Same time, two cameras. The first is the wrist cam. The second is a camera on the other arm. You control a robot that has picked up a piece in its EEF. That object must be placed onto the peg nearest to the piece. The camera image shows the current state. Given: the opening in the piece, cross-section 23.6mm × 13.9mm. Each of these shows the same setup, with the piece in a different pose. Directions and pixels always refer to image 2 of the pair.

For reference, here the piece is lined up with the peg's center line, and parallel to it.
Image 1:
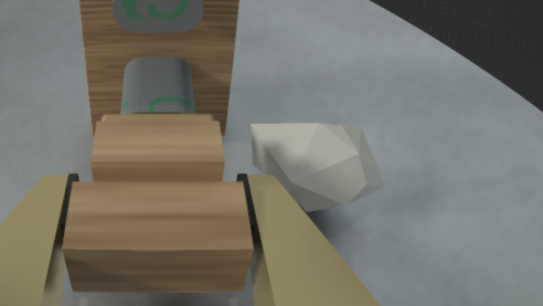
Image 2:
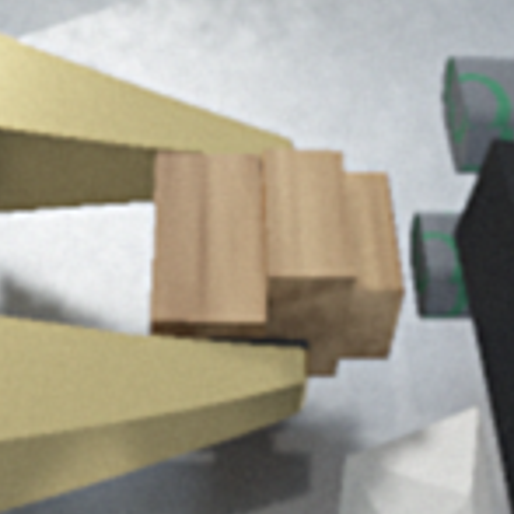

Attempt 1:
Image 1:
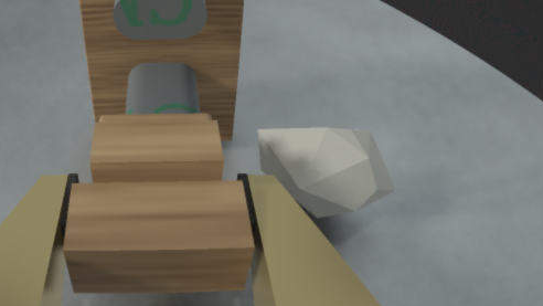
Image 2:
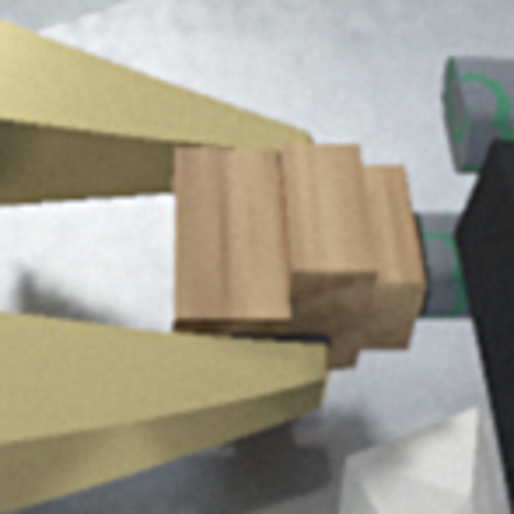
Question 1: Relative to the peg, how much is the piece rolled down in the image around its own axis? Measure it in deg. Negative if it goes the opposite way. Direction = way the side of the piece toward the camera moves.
1
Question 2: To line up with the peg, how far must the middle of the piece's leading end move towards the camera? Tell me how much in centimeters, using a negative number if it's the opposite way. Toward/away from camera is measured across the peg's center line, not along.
0.14
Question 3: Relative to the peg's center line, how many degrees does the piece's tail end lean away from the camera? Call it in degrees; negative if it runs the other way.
-1
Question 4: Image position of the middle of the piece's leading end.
(407, 256)
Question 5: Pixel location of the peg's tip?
(418, 265)
